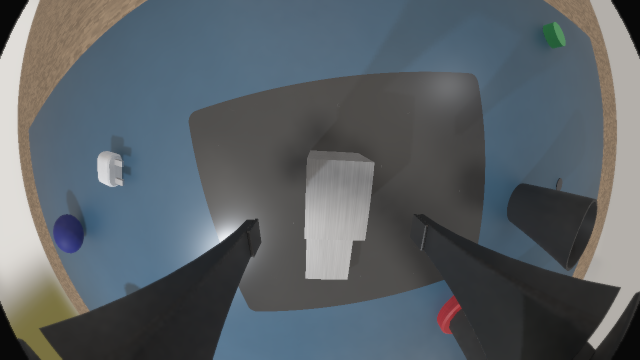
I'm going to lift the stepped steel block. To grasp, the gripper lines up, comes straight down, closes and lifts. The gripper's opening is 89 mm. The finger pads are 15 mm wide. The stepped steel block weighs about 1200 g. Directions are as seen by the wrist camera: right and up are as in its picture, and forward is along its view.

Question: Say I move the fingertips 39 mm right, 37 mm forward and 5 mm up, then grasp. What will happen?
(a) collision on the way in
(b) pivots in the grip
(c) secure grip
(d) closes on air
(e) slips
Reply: a
